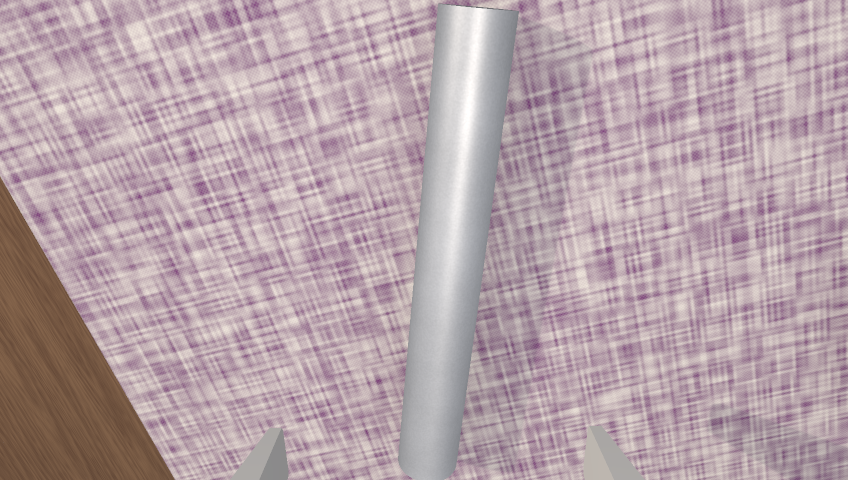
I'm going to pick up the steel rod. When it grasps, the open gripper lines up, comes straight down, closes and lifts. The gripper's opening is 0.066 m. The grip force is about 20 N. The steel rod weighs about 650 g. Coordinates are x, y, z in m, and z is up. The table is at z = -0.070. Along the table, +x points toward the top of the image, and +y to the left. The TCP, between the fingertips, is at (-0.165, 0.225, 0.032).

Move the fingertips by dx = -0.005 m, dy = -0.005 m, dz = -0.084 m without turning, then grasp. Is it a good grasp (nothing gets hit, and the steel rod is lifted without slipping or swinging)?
No

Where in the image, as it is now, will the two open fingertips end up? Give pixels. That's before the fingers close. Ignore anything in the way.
(353, 293) and (539, 292)
